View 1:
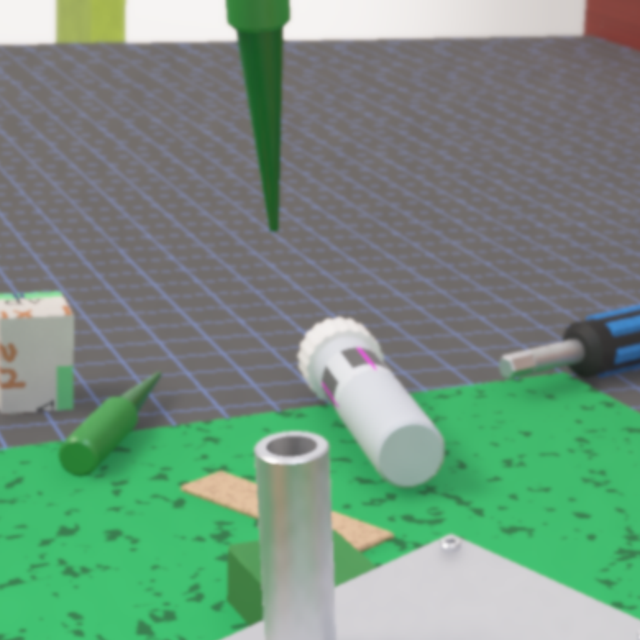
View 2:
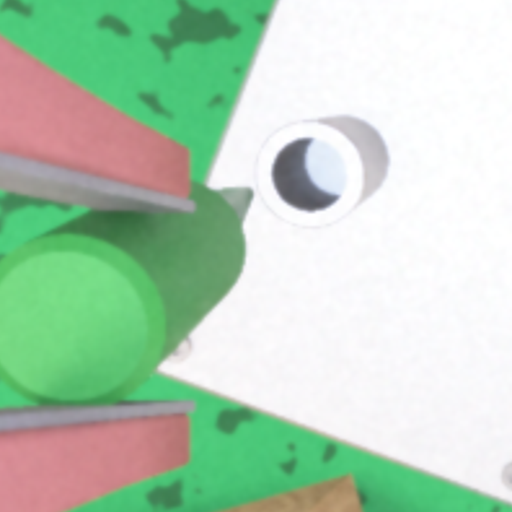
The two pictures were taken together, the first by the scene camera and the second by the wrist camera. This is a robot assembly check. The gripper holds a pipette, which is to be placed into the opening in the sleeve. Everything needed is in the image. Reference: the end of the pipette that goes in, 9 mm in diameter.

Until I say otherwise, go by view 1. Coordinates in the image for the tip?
(274, 230)

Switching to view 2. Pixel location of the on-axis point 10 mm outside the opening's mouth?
(300, 178)

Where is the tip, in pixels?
(246, 193)

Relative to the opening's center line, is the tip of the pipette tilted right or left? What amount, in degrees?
0°

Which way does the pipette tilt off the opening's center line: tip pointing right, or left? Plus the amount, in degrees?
0°

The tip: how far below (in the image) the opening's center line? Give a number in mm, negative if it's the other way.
-0.2

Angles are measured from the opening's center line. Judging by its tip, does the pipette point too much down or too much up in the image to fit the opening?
up

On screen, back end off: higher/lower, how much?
Lower, 3°

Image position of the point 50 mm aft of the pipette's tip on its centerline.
(154, 261)

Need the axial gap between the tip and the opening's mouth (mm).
44.5 mm

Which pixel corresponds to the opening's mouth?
(309, 174)

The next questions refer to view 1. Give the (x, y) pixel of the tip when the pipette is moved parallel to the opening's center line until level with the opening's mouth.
(284, 444)

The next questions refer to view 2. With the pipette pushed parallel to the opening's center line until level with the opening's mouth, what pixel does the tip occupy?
(296, 173)

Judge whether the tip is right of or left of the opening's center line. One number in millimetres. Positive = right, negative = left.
-1.7

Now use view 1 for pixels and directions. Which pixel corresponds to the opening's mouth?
(291, 446)
